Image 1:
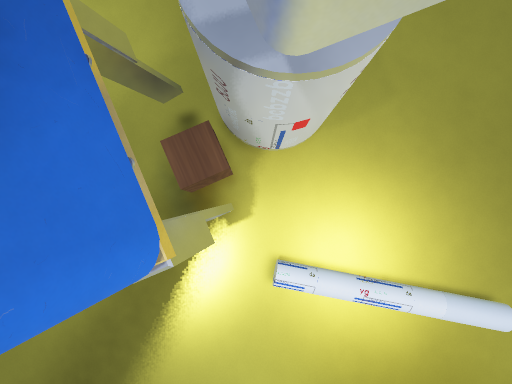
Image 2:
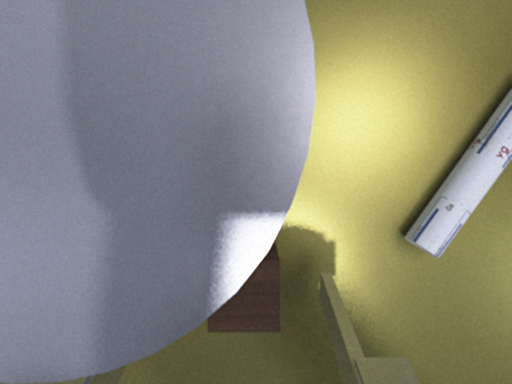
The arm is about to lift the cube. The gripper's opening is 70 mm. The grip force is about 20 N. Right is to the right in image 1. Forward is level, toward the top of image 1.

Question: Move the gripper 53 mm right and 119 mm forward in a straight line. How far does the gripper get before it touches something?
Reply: About 27 mm
